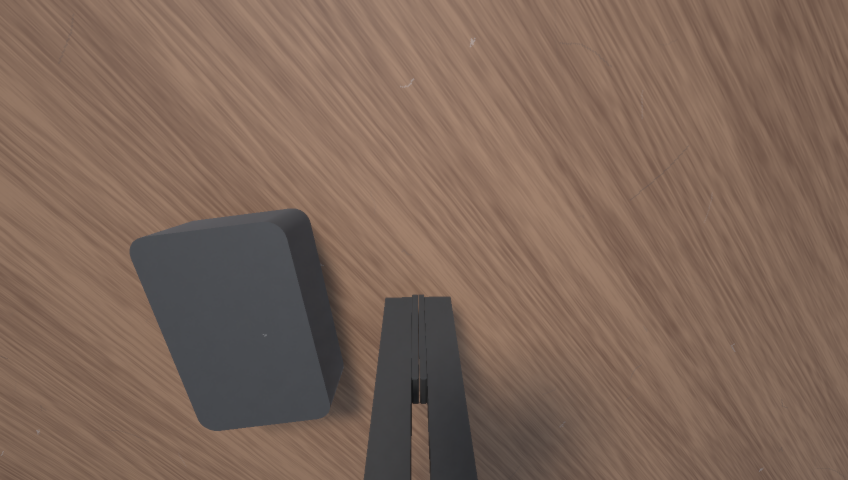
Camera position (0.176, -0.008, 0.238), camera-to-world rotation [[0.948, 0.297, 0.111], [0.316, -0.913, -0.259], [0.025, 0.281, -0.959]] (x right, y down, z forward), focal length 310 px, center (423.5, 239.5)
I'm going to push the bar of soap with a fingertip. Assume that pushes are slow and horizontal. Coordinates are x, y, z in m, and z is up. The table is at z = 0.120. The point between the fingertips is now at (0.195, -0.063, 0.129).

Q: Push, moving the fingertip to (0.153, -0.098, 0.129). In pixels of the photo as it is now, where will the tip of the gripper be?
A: (292, 351)

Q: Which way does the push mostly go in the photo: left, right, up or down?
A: left

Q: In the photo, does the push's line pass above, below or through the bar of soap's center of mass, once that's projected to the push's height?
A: Below it

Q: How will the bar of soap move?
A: It slides, and turns clockwise by about 30° (seen from above).

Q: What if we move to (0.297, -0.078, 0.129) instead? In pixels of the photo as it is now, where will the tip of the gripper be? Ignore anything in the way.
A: (629, 397)

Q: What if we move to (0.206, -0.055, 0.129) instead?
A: (453, 295)
